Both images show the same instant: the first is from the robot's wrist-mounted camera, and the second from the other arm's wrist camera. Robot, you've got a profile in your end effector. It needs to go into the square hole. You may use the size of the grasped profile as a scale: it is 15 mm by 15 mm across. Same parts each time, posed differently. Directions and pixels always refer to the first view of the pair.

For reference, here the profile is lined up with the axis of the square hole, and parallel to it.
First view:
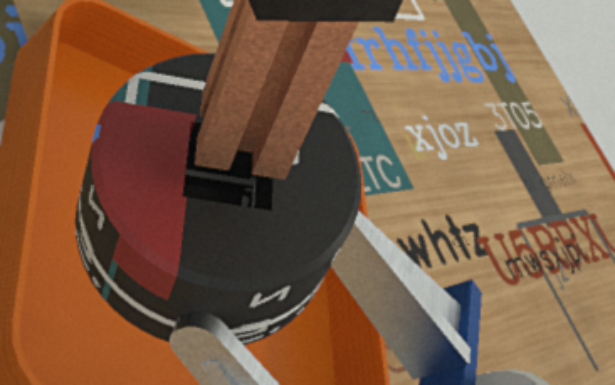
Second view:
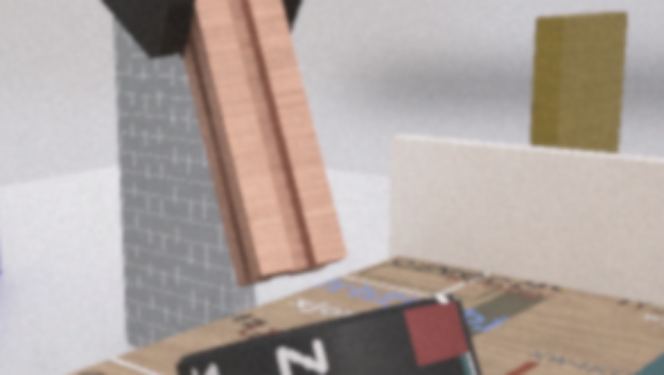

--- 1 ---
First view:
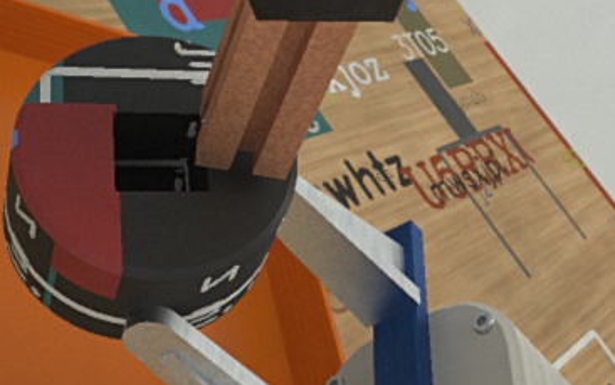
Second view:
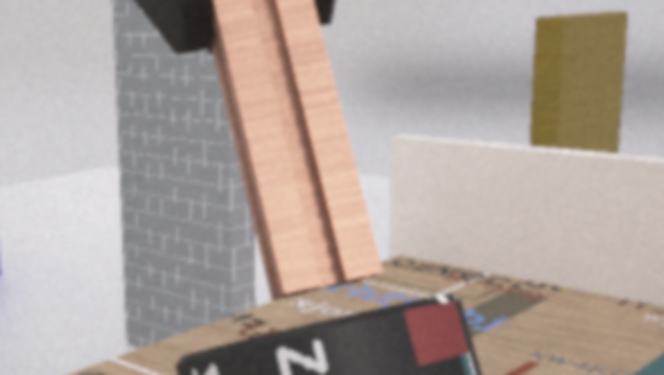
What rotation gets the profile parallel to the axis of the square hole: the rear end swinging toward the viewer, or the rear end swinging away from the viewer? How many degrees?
0 degrees
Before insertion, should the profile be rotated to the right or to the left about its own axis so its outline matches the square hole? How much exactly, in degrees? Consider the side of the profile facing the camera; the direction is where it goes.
10 degrees right
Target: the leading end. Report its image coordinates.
[243, 133]
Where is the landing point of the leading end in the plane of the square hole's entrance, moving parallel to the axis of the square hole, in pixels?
[236, 151]
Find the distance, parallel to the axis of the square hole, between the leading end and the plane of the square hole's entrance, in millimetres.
5.2 mm

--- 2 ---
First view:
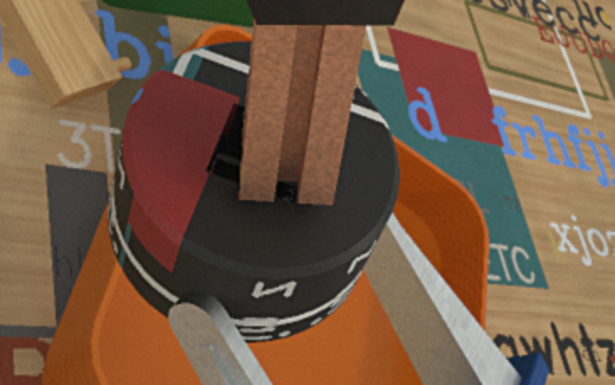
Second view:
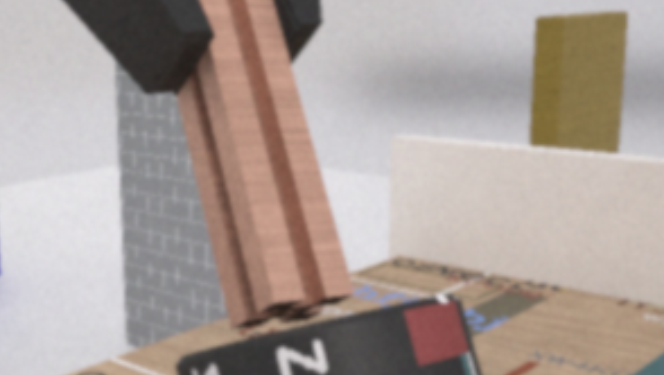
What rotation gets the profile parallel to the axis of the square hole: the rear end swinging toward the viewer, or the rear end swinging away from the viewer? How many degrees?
2 degrees toward
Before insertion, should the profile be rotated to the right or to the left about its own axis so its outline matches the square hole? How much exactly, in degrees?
14 degrees left
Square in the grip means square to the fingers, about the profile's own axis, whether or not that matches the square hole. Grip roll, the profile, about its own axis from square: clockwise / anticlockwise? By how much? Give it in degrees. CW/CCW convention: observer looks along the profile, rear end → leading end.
0 degrees
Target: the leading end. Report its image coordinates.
[286, 165]
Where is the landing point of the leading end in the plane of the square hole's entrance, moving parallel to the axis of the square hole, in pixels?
[282, 175]
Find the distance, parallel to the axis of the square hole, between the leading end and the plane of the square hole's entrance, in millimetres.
2.9 mm

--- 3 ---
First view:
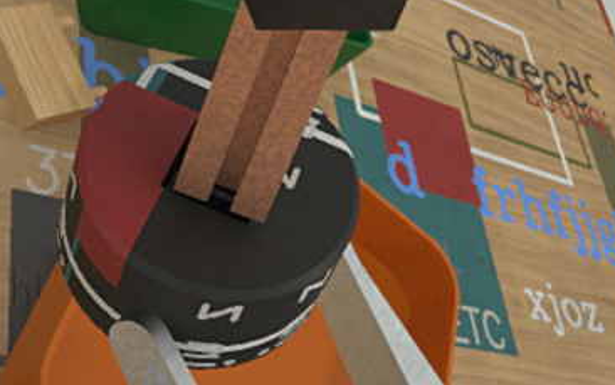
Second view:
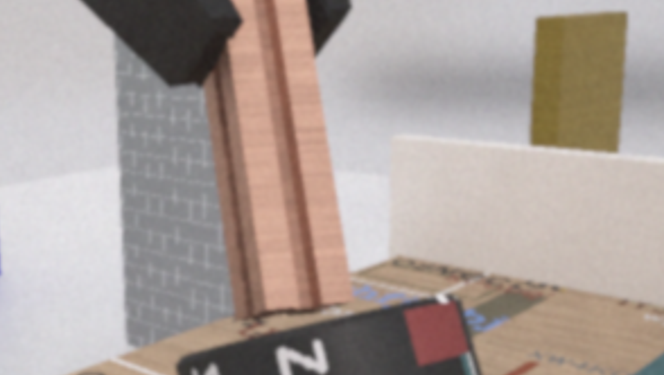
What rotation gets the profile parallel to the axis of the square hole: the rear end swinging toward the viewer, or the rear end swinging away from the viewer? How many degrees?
6 degrees toward
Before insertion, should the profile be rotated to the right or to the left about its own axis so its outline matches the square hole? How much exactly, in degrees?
4 degrees left
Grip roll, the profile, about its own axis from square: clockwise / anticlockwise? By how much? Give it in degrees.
13 degrees clockwise
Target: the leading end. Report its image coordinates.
[230, 172]
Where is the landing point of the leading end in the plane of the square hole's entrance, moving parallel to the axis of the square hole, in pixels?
[226, 183]
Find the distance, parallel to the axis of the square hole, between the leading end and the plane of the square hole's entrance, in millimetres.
3.1 mm

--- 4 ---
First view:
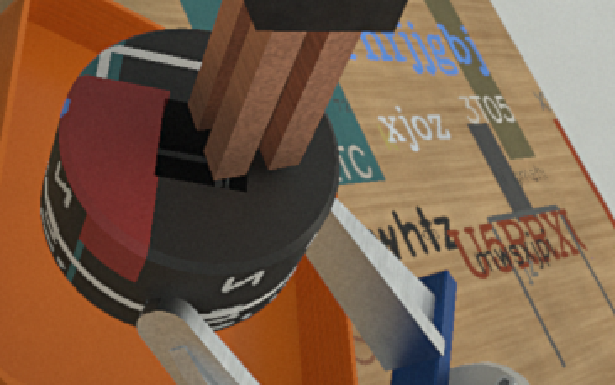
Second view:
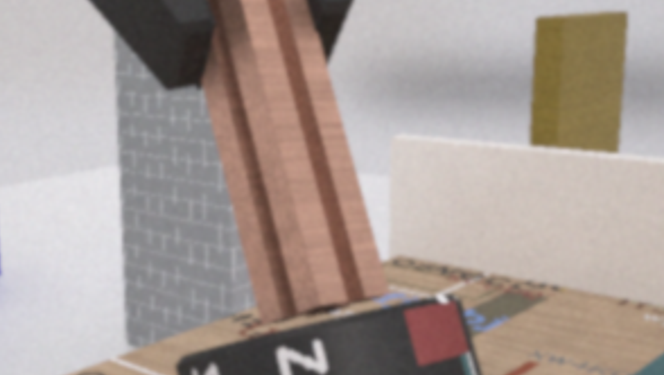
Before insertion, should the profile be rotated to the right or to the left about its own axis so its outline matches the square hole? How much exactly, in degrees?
22 degrees left
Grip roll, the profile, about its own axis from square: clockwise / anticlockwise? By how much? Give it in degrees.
22 degrees anticlockwise
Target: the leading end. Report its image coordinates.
[243, 134]
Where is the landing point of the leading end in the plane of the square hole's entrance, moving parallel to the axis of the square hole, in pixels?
[239, 140]
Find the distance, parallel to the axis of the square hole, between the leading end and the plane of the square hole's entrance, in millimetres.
2.1 mm
